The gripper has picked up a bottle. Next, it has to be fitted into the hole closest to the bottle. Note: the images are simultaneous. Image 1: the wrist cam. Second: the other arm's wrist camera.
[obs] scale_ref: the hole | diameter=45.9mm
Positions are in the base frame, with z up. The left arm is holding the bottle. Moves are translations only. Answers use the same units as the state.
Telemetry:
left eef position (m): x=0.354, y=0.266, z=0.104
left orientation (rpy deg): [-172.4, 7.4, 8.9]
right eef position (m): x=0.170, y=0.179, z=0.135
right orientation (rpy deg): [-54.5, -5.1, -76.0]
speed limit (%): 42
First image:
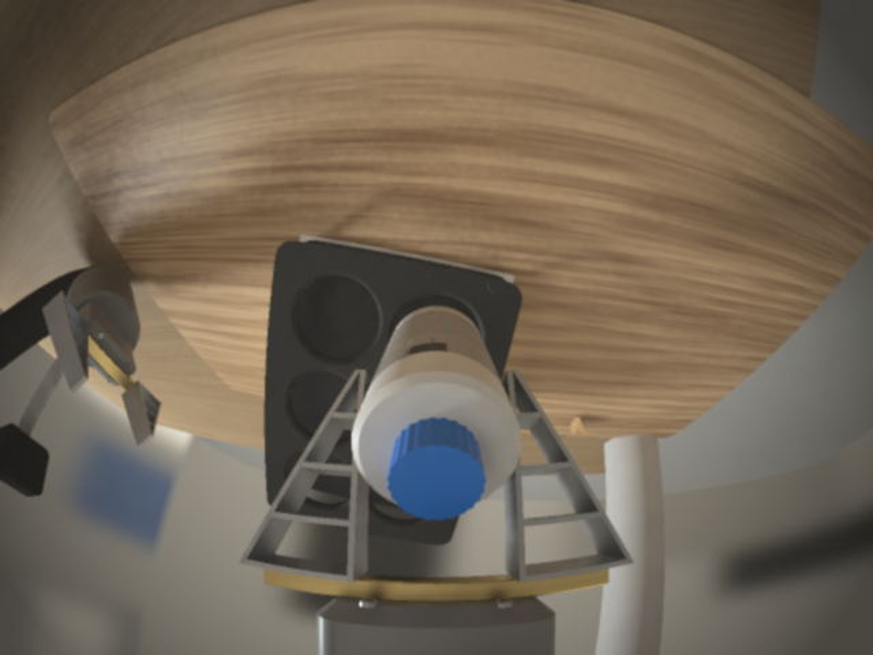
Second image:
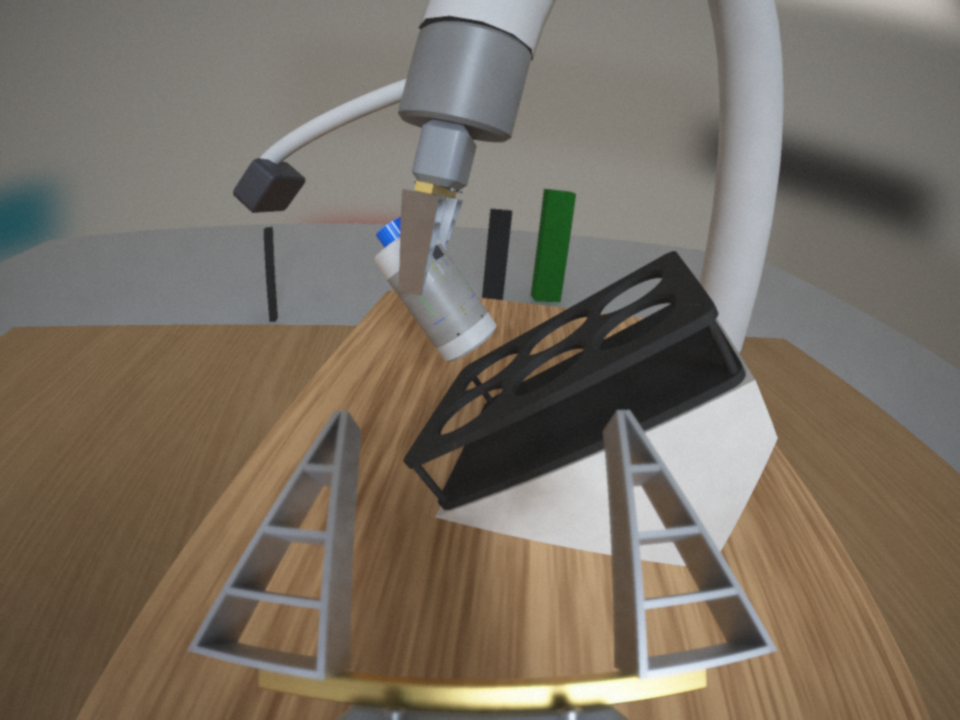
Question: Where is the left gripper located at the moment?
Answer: x=0.354, y=0.266, z=0.104
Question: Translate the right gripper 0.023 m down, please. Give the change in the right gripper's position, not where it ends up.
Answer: x=0.000, y=0.000, z=-0.023
